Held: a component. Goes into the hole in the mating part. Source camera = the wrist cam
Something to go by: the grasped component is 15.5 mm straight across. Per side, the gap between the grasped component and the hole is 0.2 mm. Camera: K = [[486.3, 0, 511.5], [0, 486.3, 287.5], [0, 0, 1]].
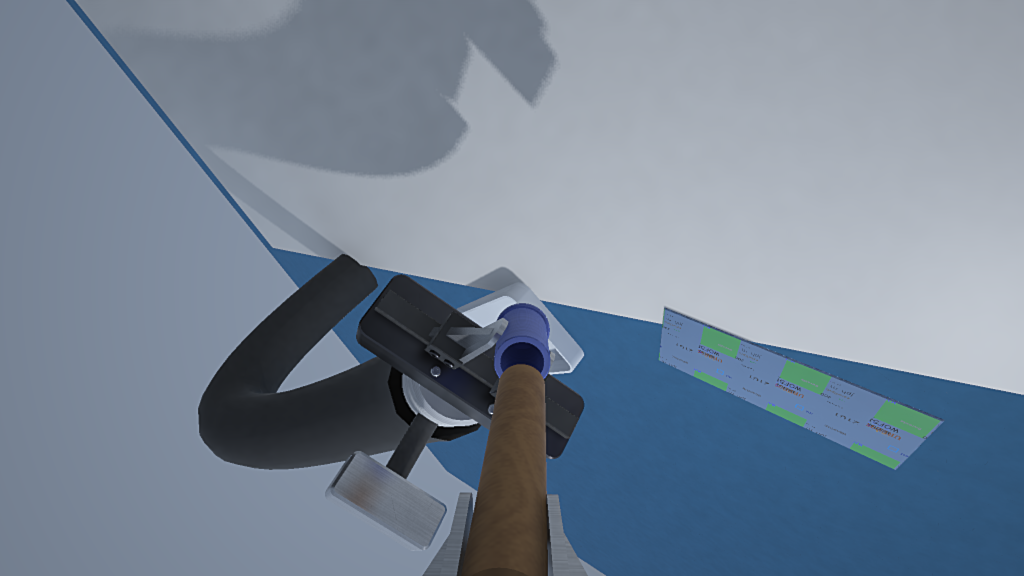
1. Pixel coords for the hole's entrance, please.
(522, 362)

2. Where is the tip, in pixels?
(521, 383)

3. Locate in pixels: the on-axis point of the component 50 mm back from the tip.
(513, 474)

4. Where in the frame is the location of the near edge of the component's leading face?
(521, 367)

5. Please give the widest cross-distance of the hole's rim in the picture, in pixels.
44 px

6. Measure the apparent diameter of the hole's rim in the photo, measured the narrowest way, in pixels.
41 px

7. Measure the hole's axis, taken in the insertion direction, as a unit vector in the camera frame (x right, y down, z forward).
[0.02, -0.25, 0.97]

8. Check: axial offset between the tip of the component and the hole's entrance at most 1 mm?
No

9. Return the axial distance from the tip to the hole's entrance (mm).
12.6 mm

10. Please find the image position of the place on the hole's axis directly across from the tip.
(522, 377)

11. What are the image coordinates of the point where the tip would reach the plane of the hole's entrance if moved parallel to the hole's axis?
(521, 367)

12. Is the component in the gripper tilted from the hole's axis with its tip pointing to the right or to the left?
Right

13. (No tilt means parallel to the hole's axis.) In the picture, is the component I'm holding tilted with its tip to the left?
No

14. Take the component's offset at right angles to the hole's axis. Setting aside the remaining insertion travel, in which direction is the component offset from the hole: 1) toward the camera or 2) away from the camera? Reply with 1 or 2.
2

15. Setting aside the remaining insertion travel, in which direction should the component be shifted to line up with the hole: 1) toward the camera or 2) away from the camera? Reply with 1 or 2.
1
